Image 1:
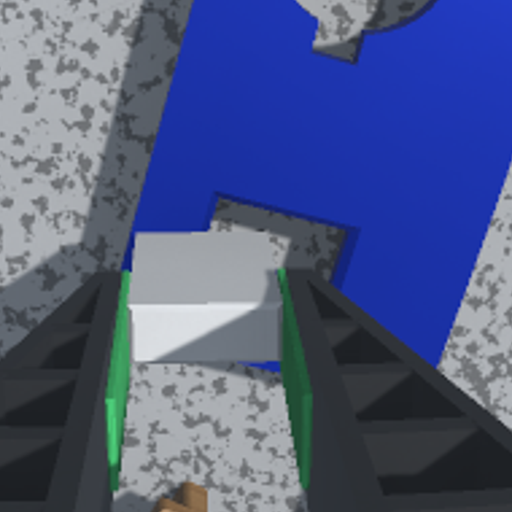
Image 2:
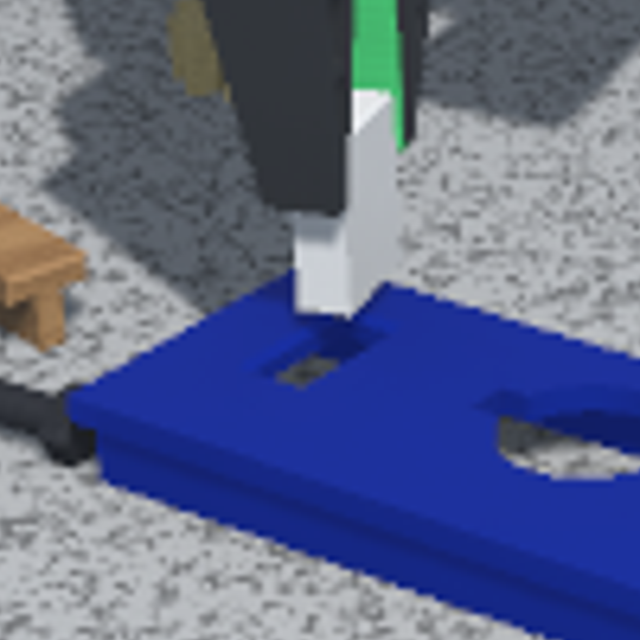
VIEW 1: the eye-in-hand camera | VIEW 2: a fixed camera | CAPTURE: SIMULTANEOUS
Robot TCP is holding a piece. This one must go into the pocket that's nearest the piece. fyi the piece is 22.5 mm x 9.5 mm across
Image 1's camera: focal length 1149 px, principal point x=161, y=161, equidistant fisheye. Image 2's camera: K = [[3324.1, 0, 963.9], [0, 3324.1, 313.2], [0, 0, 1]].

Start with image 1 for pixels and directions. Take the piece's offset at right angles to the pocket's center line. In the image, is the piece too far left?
Yes
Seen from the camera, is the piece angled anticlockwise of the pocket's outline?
Yes
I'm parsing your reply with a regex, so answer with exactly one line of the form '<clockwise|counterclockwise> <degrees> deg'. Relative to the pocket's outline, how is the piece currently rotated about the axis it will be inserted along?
counterclockwise 16 deg
